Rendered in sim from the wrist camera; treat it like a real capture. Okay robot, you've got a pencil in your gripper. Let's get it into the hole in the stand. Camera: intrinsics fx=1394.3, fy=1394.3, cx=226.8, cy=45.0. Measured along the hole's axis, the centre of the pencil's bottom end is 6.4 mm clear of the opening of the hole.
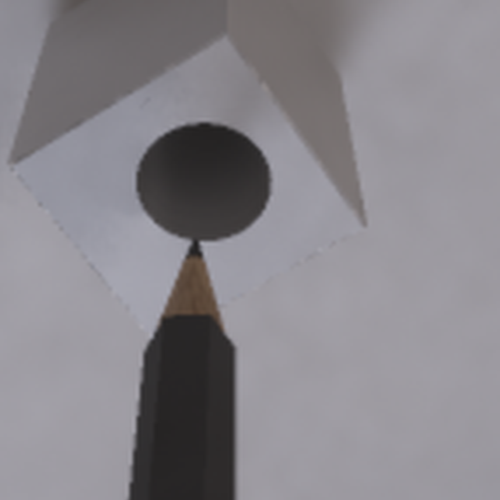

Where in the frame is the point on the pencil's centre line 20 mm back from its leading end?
(190, 339)
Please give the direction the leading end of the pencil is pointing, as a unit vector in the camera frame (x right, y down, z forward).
[0.00, -0.36, 0.93]
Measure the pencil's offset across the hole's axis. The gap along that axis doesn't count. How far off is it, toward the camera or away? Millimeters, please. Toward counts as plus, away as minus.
-4.4 mm
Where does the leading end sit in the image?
(195, 243)
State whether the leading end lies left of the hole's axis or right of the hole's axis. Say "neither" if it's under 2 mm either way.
neither
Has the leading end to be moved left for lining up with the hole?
No
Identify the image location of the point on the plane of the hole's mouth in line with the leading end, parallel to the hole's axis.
(196, 215)
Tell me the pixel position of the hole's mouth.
(204, 183)
